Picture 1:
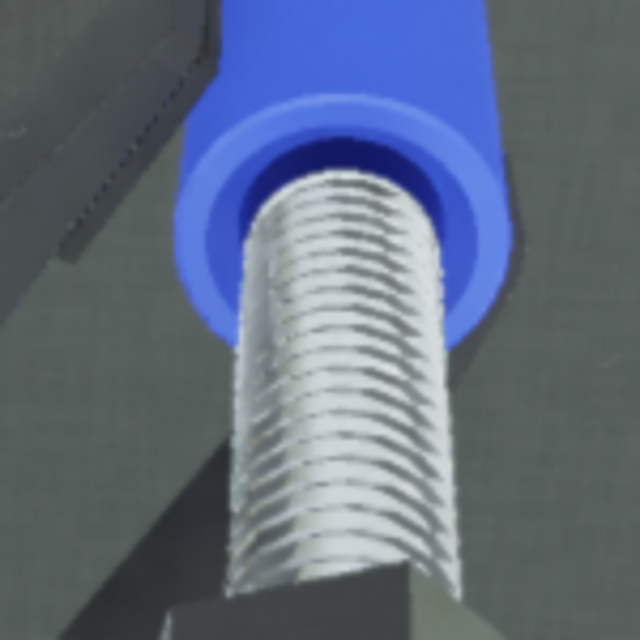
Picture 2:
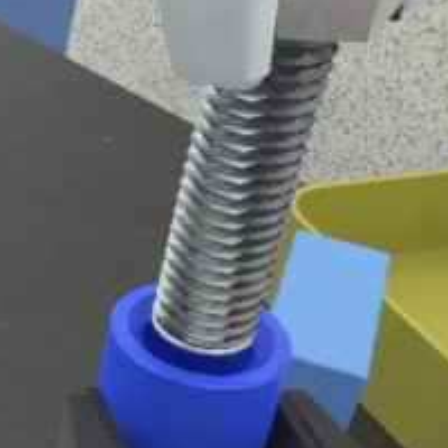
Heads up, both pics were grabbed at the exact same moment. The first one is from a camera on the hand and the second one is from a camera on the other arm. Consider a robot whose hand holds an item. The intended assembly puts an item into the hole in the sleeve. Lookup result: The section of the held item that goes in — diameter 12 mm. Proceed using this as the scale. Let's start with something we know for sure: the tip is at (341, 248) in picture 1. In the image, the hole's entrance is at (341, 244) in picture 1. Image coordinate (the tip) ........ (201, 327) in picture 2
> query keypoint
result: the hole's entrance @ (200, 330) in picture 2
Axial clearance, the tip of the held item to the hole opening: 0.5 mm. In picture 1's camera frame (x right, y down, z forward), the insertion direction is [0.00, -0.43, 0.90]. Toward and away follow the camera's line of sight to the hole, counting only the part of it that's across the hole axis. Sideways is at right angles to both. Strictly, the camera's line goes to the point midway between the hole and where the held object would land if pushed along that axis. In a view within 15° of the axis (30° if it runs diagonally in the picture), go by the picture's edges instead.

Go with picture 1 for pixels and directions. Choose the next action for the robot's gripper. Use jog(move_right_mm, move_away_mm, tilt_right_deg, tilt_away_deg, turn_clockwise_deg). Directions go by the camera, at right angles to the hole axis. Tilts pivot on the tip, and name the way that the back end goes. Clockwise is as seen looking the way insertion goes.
jog(0.0, 0.0, 0, 0, 0)
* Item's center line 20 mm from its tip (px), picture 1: (341, 448)
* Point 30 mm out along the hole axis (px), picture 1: (341, 564)
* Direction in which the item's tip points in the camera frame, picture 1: [0.00, -0.43, 0.90]
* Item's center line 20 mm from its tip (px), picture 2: (238, 184)
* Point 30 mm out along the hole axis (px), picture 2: (258, 108)
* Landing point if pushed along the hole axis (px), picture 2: (200, 330)
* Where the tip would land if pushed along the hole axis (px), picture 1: (341, 244)
